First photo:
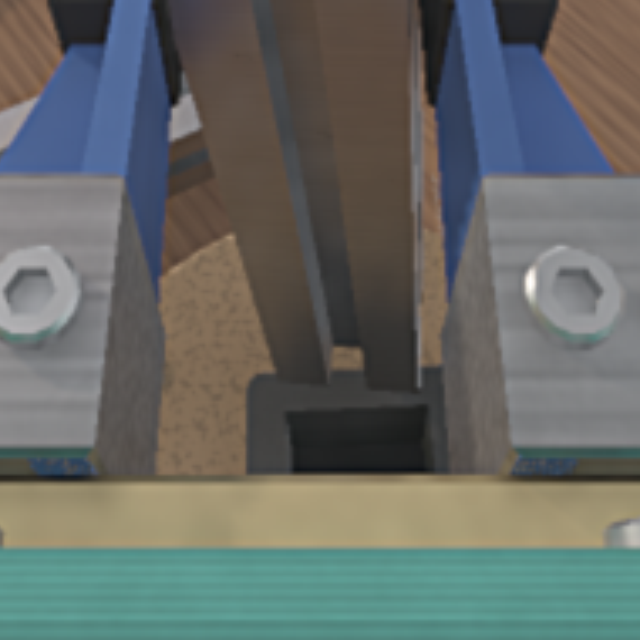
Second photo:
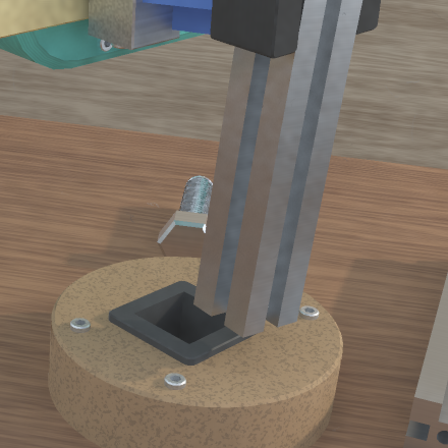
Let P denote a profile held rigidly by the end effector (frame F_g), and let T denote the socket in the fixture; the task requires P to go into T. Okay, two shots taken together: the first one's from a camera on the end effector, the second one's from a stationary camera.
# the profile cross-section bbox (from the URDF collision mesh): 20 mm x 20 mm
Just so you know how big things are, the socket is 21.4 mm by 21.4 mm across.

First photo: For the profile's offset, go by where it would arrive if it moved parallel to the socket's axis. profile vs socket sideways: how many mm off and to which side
1.0 mm, left
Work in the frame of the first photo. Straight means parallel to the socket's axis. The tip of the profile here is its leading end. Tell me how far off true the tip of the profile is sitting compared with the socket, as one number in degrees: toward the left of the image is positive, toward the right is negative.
-3°
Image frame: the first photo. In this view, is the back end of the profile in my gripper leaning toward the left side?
Yes
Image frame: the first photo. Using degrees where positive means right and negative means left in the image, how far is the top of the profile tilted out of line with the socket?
-3°
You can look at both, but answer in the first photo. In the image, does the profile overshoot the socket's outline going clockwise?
Yes.
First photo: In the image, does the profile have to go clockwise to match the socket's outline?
No.
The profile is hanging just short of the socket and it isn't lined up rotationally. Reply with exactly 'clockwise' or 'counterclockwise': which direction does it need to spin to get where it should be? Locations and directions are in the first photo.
counterclockwise
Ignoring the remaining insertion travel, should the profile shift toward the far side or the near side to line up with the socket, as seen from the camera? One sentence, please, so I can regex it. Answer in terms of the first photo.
It should shift toward the near side.
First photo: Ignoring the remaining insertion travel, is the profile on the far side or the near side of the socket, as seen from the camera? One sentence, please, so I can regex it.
It is on the far side.
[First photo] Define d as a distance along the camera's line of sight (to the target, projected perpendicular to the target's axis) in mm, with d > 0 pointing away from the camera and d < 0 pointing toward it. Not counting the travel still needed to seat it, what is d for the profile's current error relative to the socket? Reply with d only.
20.2
